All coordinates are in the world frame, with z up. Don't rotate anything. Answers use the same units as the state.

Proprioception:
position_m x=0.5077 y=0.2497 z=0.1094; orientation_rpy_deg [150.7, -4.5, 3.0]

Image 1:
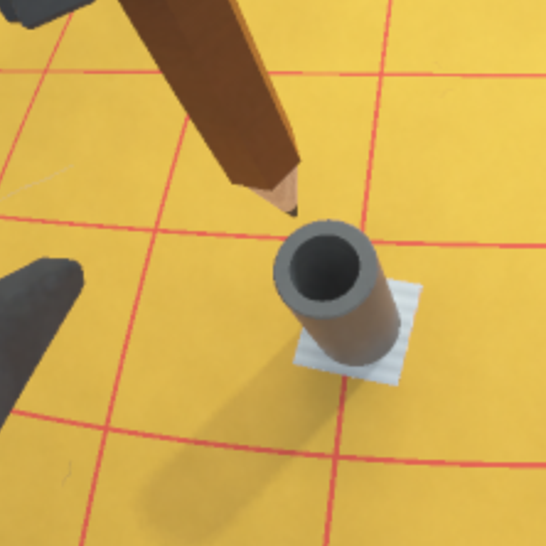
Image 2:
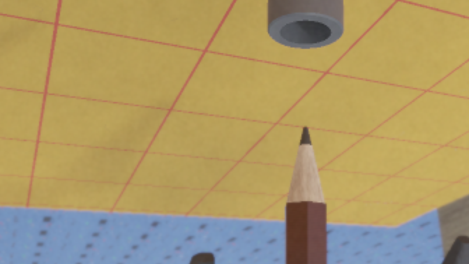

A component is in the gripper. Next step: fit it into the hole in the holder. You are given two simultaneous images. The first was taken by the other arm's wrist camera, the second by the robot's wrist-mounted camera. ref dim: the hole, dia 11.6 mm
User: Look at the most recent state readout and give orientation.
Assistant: [150.7, -4.5, 3.0]
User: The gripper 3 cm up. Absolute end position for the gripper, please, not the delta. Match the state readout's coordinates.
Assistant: x=0.5077 y=0.2497 z=0.1394
